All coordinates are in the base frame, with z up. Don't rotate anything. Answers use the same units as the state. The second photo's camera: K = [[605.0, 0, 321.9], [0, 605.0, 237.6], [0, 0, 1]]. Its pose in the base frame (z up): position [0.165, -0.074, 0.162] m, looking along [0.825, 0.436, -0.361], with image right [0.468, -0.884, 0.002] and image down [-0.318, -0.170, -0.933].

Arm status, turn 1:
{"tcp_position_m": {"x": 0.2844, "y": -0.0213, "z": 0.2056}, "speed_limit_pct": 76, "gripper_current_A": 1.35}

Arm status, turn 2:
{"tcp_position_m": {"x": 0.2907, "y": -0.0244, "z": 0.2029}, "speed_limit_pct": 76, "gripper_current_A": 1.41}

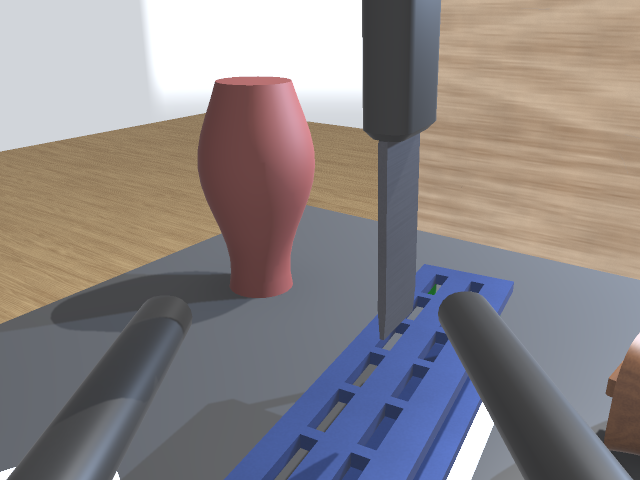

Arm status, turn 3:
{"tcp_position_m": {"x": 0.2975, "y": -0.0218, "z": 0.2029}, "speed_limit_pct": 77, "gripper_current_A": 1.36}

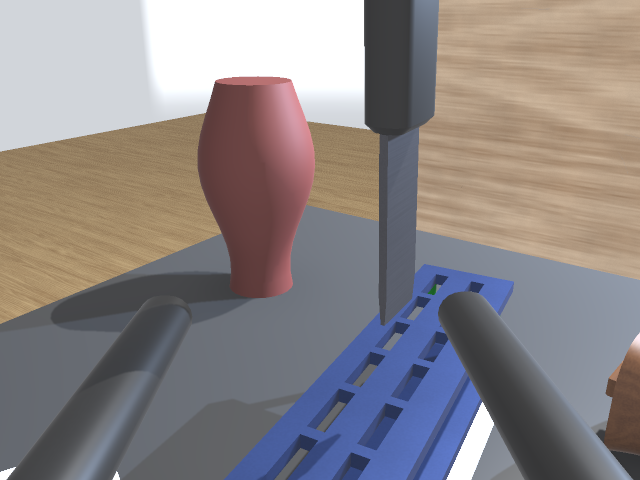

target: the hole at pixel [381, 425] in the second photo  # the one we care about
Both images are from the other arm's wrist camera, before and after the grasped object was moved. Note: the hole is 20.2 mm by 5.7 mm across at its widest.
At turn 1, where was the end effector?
{"x": 0.2844, "y": -0.0213, "z": 0.2056}
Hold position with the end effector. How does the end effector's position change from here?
{"x": 0.0000, "y": 0.0000, "z": 0.0000}
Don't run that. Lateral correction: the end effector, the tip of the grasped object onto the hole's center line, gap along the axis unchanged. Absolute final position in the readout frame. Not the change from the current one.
{"x": 0.2900, "y": -0.0216, "z": 0.2029}
